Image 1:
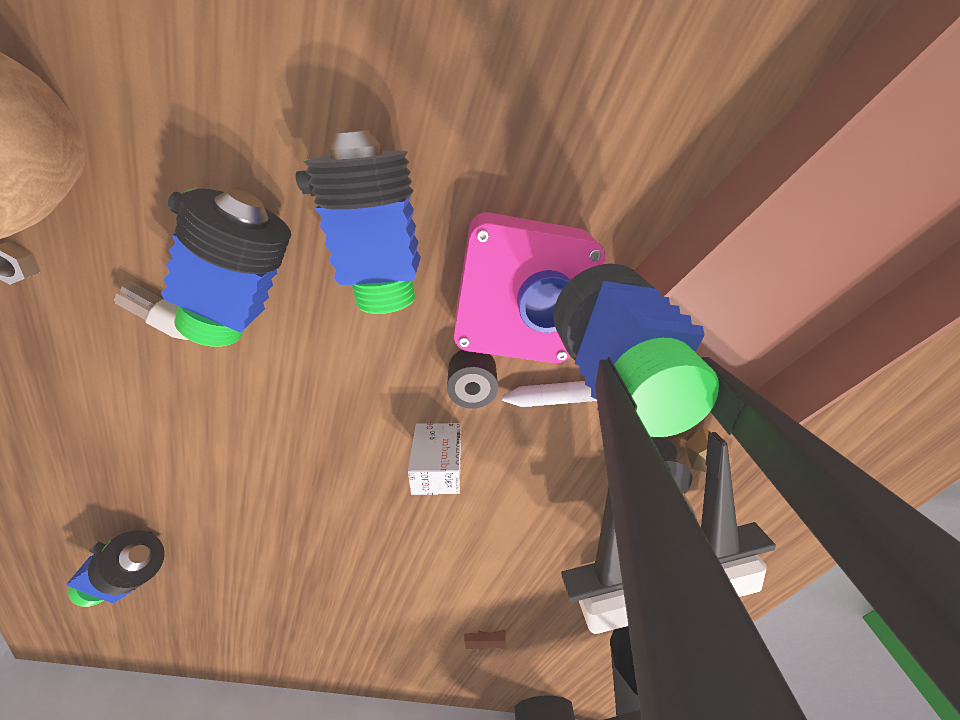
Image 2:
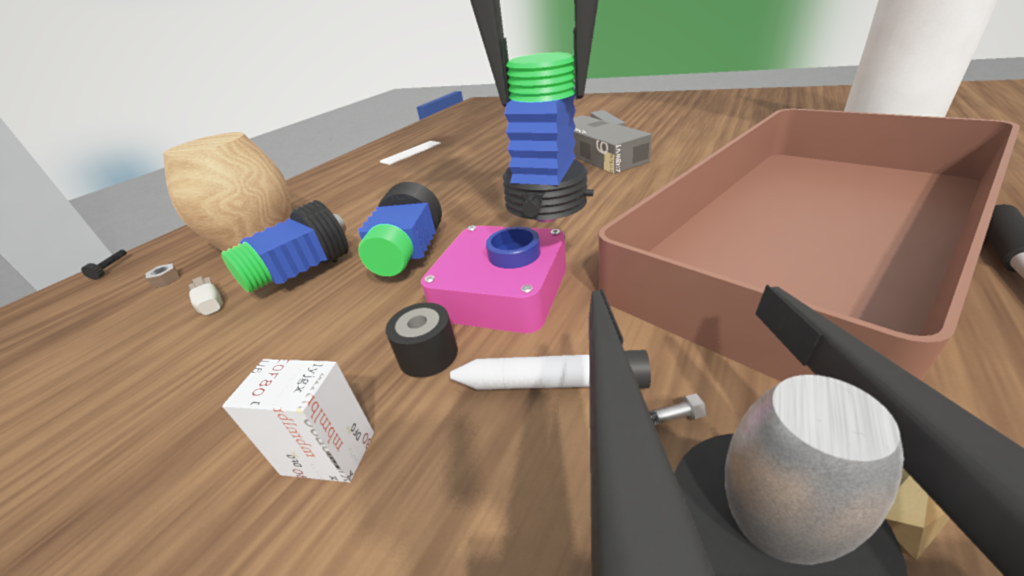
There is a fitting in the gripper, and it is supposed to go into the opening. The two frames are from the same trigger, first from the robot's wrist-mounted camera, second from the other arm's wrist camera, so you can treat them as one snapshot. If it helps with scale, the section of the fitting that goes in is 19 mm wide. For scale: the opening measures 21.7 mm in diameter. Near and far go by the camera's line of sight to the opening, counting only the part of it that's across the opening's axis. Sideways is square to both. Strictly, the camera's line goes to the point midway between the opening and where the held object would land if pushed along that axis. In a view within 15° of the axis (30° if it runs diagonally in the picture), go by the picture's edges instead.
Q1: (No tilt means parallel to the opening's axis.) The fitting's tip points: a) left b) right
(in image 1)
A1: a
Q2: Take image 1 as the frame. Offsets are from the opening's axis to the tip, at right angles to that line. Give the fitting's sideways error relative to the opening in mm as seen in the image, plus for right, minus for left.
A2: +17.6 mm
